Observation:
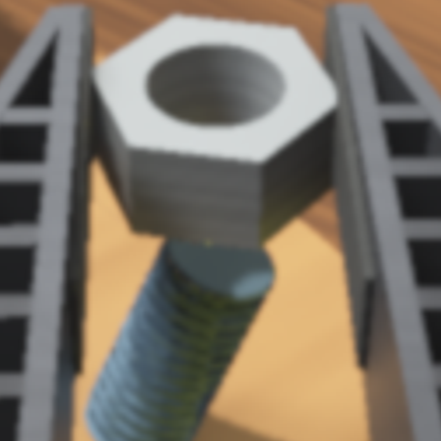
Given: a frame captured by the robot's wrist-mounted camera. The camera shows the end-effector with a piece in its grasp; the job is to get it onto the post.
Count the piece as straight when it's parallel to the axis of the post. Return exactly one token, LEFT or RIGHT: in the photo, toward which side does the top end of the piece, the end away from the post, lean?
LEFT
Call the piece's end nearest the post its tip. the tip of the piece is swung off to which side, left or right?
right
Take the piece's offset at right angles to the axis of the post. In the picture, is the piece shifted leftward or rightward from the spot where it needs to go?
It's shifted leftward.
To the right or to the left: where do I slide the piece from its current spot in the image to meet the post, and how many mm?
To the right, 3.2 mm
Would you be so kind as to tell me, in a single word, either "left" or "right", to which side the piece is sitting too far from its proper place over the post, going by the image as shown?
left
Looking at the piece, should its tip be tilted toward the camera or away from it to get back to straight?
toward
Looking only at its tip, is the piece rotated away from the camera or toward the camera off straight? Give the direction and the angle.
Away from the camera, 7°
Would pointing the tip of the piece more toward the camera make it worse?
No
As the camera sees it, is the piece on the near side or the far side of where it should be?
the near side
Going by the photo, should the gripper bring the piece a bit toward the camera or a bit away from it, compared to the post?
A bit away from the camera, 3.7 mm.
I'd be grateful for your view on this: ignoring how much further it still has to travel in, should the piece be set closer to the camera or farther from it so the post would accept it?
farther
